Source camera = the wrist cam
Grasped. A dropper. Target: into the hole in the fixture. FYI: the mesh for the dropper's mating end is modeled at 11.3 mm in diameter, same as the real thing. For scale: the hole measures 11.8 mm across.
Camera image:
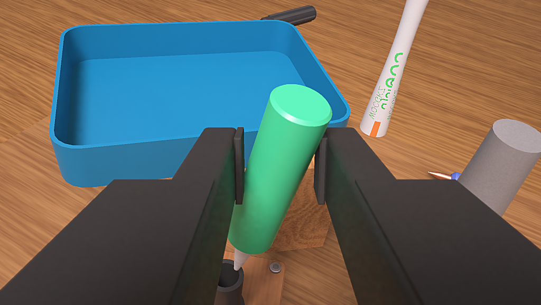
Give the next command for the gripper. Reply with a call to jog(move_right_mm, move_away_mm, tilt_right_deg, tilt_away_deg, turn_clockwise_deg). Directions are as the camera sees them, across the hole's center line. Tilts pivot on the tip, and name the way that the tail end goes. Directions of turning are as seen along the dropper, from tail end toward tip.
jog(-4.4, -1.8, -9, 0, 0)
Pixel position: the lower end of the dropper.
(236, 268)
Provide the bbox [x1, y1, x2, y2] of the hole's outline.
[211, 263, 239, 287]
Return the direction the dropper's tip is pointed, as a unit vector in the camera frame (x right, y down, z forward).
[-0.26, 0.71, 0.66]
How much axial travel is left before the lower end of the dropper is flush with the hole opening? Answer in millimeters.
2.9 mm
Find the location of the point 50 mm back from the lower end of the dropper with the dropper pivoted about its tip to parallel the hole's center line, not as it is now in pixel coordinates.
(244, 188)
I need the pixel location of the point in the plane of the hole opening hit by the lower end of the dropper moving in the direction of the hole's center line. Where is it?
(236, 271)
